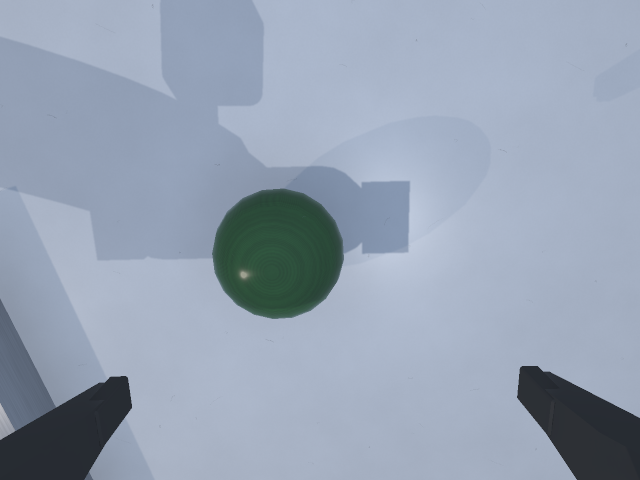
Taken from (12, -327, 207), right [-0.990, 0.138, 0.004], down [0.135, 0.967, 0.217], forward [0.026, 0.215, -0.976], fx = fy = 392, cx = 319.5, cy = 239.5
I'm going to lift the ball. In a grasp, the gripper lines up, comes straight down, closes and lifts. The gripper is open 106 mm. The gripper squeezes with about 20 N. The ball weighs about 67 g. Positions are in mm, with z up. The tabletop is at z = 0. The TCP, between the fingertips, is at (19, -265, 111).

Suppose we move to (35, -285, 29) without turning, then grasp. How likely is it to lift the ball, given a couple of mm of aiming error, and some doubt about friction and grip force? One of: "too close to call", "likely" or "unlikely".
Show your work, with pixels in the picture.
Open fingertips: (168, 253) and (395, 247)
Their height above the table: 29 mm
Way in: clear.
The fingers overlap it by 31 mm from their tips.
Width at the pads: 59 mm
Once gripped, the pads press on it head-on.
Weight: about 67 g
Center of mass: (279, 253), 2 mm horizontally from the middle of where it's gripped
The pads can hold that.
Answer: likely

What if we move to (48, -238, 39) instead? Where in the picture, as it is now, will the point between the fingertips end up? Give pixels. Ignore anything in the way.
(268, 356)

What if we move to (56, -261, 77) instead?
(223, 354)
